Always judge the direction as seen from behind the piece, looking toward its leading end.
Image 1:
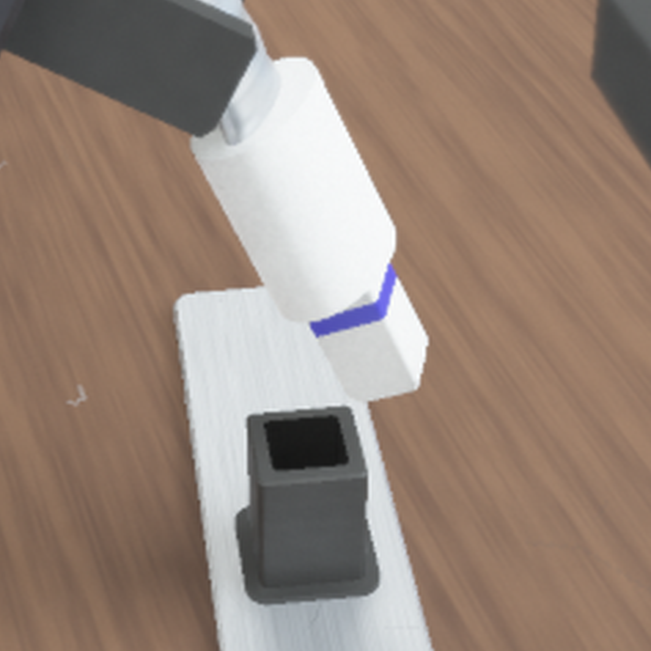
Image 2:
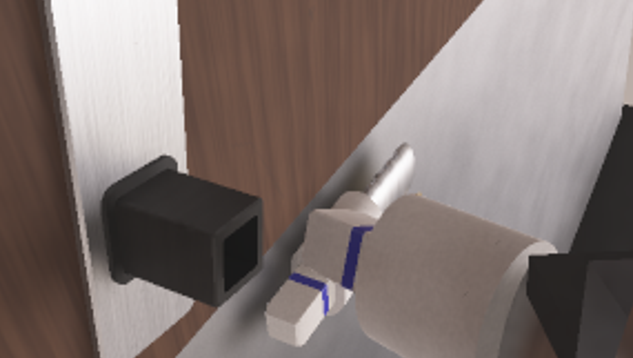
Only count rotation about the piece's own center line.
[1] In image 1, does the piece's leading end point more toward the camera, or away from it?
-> Away

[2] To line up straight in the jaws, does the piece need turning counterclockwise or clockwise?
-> Counterclockwise
